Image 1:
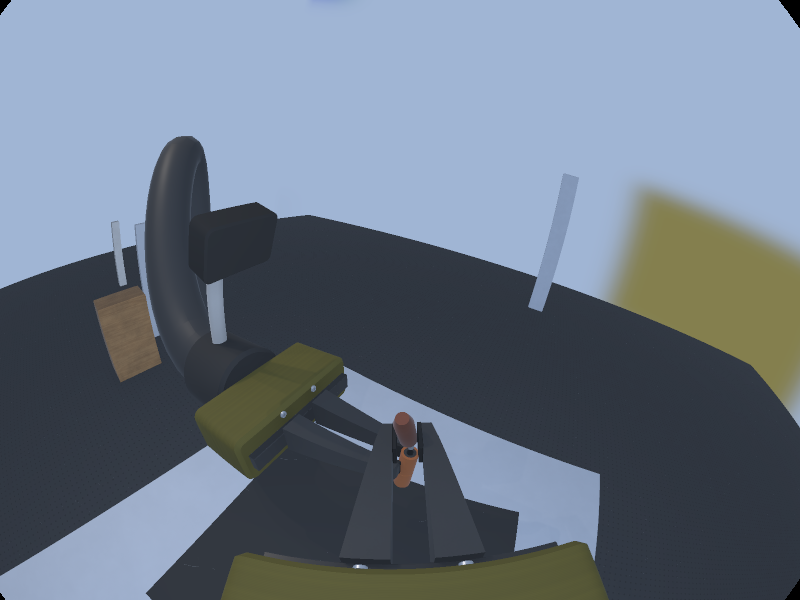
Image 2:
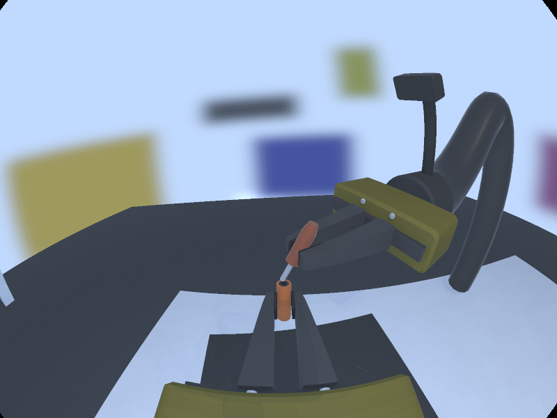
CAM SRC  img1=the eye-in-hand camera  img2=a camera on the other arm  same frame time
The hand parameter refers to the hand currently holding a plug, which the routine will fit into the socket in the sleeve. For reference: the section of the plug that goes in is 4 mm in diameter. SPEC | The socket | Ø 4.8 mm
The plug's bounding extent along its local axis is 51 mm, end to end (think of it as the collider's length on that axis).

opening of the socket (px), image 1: (410, 452)
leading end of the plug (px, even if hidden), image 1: (411, 447)
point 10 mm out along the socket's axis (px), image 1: (412, 443)
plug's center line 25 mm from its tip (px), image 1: (407, 435)
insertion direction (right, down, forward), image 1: [-0.13, 0.89, 0.44]
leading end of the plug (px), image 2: (281, 280)
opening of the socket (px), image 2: (283, 283)
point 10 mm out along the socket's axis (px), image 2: (283, 272)
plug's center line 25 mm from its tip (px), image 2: (296, 254)
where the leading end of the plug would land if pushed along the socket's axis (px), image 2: (281, 284)
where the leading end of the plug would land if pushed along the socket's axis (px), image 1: (410, 450)
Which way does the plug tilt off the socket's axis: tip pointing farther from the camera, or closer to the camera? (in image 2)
farther
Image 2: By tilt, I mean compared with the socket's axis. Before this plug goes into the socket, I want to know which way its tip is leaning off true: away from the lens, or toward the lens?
Away from the lens
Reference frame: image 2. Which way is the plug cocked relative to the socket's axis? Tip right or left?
left
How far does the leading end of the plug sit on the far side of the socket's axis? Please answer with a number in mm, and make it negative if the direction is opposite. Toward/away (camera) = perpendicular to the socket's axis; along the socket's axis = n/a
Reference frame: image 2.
-1
